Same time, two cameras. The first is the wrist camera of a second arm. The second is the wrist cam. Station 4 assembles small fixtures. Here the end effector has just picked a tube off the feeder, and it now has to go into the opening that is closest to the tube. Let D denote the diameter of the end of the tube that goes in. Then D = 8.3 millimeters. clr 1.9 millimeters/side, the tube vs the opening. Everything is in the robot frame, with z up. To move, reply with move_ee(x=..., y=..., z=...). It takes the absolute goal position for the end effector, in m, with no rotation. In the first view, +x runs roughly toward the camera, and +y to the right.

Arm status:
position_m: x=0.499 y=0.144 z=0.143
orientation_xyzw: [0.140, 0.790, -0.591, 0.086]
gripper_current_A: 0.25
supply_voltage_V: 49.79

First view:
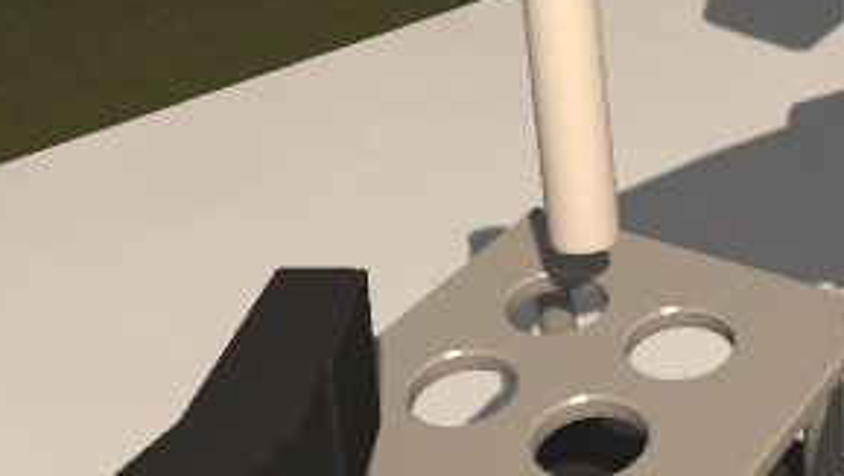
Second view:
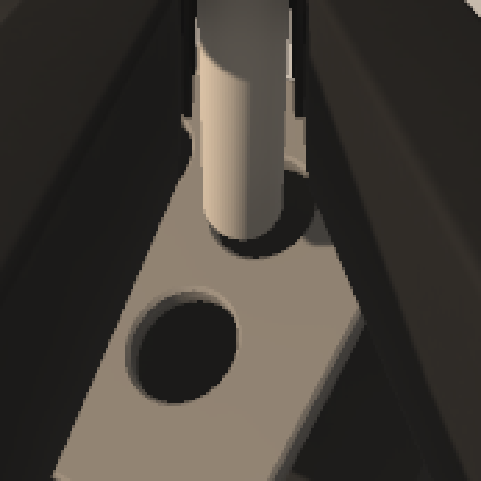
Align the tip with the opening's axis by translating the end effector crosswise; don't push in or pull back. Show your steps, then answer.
Now at x=0.499 y=0.144 z=0.143
Move by x=0.000 y=-0.004 z=0.000
x: 0.499 + 0.000 = 0.499
y: 0.144 - 0.004 = 0.140
z: 0.143 + 0.000 = 0.143
Answer: move_ee(x=0.499, y=0.140, z=0.143)
